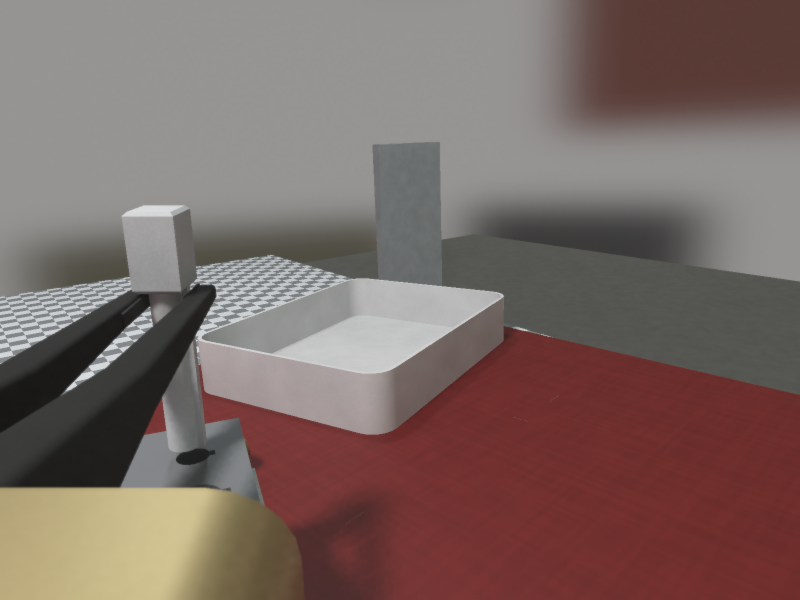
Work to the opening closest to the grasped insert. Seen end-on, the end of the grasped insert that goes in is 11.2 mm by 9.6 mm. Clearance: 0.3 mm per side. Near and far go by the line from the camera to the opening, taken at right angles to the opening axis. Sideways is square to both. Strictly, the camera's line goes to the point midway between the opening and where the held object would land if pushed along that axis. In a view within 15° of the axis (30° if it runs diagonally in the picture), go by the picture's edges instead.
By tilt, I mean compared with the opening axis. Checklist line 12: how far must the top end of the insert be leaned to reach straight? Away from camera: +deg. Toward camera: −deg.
3°

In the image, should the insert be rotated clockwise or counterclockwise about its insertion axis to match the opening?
counterclockwise

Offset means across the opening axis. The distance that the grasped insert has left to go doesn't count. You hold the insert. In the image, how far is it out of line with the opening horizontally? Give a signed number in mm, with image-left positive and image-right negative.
+1.8 mm

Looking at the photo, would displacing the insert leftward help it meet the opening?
No

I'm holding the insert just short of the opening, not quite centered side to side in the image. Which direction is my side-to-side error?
Leftward.
